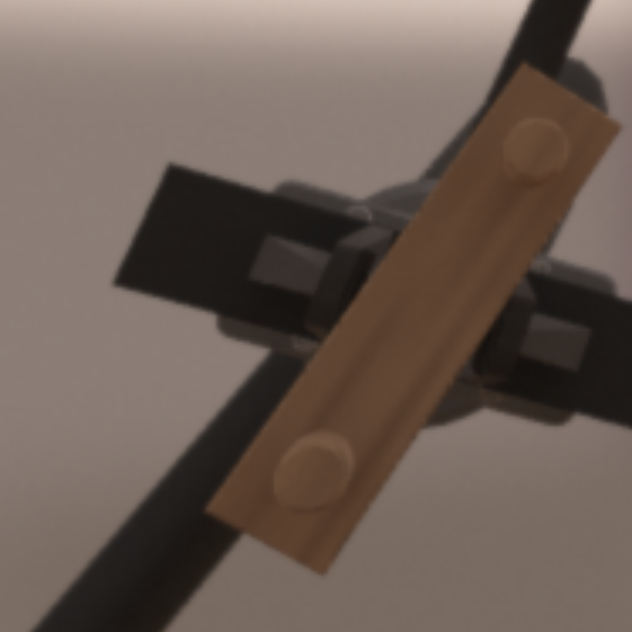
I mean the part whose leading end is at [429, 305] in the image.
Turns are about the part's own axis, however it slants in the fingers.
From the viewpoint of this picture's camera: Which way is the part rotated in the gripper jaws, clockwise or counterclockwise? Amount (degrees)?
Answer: Clockwise, 14°
